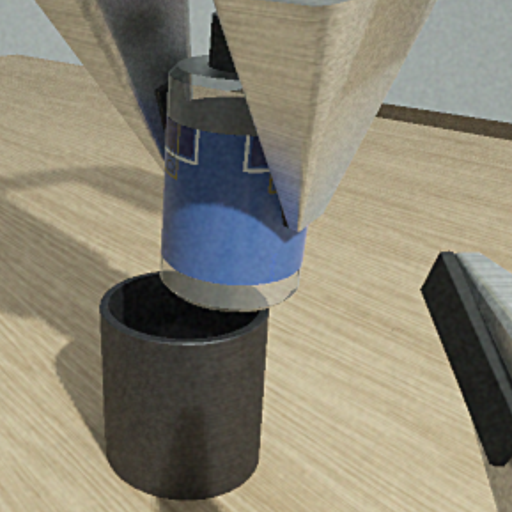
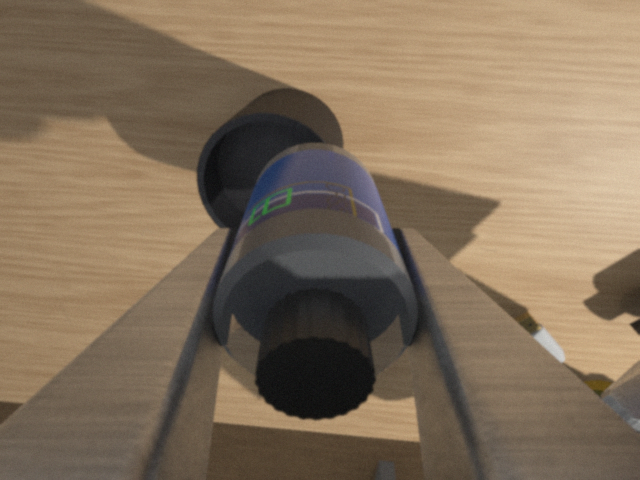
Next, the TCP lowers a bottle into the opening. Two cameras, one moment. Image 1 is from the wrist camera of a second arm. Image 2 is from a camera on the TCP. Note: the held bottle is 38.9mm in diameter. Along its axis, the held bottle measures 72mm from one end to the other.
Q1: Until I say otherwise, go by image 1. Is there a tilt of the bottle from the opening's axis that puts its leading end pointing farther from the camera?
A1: yes
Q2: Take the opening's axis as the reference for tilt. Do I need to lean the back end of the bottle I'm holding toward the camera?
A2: No.
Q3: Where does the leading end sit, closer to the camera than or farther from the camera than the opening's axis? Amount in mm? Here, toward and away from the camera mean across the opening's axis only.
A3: 11.8 mm closer
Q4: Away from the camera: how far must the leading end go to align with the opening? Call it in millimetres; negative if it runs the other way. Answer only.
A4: 11.8
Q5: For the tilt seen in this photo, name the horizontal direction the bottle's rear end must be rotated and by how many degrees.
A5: Left, 3°
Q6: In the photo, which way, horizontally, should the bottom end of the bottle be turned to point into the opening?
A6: Right
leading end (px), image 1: [227, 281]
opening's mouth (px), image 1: [183, 302]
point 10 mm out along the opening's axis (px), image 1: [183, 272]
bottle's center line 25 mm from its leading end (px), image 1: [235, 198]
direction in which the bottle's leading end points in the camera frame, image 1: [0.00, 0.89, 0.46]
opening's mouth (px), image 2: [268, 188]
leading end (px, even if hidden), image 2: [315, 201]
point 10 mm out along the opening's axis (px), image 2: [263, 200]
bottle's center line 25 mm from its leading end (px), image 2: [315, 239]
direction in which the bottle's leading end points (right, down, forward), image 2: [0.00, -0.50, 0.87]
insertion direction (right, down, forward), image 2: [0.07, -0.49, 0.87]
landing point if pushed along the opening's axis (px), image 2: [317, 186]
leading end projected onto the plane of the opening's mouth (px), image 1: [226, 321]
